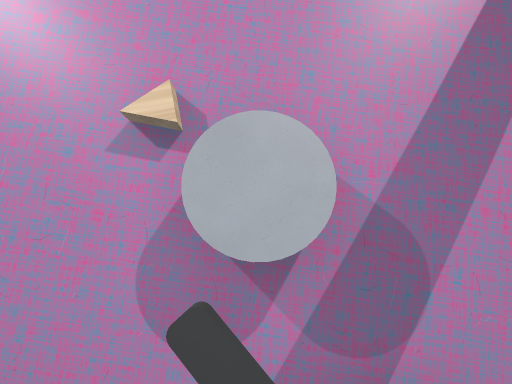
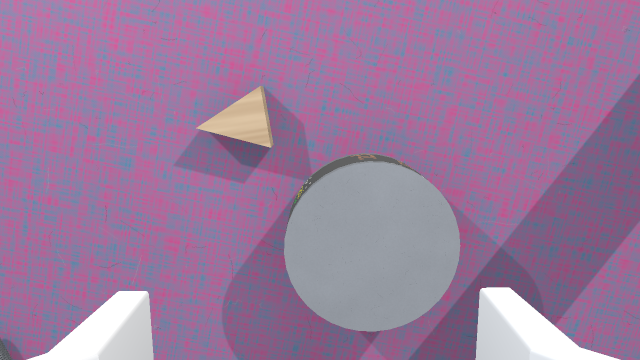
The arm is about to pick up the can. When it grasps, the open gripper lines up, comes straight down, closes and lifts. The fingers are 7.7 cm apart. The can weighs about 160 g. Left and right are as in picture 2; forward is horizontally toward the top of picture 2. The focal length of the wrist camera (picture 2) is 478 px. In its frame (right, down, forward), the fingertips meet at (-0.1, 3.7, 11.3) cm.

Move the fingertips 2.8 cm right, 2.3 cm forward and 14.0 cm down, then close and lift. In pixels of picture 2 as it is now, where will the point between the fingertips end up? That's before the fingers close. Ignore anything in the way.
(368, 157)

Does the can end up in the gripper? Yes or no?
No

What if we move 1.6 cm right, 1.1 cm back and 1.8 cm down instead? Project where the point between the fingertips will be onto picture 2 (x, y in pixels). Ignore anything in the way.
(372, 338)

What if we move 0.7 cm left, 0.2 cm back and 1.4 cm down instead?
(288, 314)

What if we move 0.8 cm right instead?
(350, 334)

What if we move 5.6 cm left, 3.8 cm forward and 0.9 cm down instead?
(82, 169)

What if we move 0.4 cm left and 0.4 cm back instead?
(298, 352)
